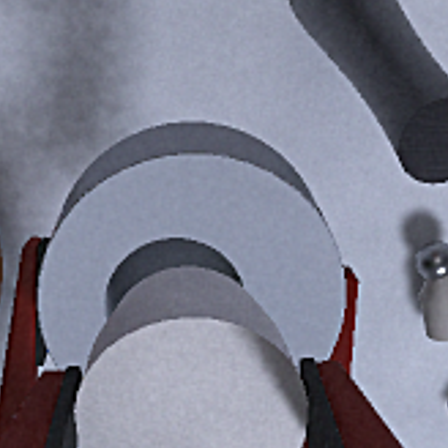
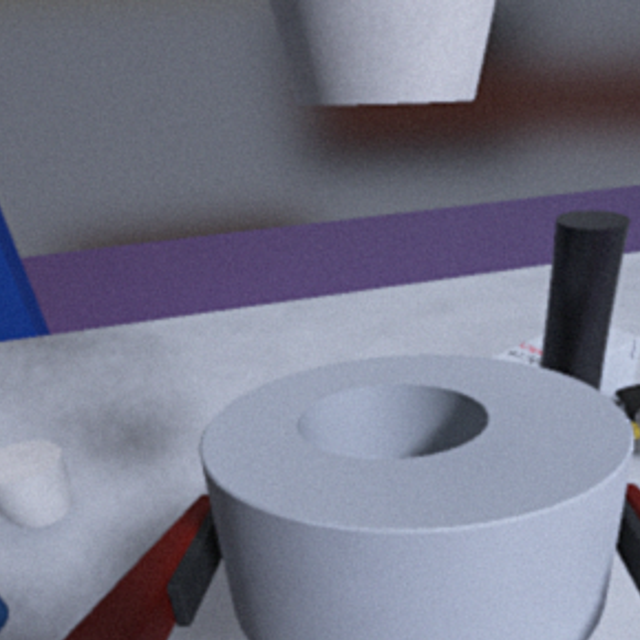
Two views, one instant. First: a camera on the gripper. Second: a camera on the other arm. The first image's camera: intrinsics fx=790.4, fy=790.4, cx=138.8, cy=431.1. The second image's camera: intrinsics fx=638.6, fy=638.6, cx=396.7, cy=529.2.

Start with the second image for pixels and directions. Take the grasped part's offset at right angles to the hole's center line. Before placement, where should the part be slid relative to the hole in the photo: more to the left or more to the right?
It should be slid more to the left.

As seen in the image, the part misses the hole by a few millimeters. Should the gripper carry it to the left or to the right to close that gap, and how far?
To the left, 0.9 mm

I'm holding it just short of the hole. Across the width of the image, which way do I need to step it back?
To the left.

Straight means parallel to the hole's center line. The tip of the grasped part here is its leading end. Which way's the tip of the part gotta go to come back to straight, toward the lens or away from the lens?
Toward

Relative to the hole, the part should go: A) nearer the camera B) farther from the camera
A

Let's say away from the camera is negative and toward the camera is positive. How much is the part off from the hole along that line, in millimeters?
-14.4 mm
